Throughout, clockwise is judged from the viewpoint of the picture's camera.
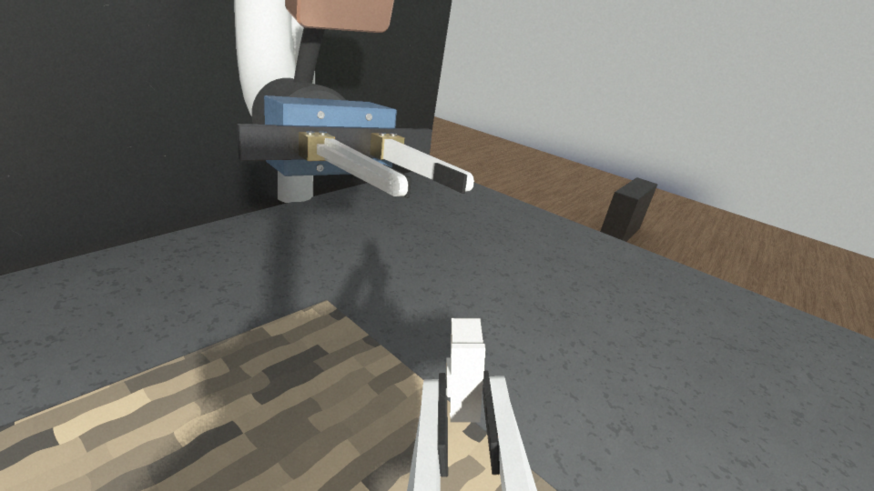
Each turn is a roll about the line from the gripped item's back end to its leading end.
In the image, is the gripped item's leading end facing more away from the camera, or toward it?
away
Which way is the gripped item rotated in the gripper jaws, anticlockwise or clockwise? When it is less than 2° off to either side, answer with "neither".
clockwise
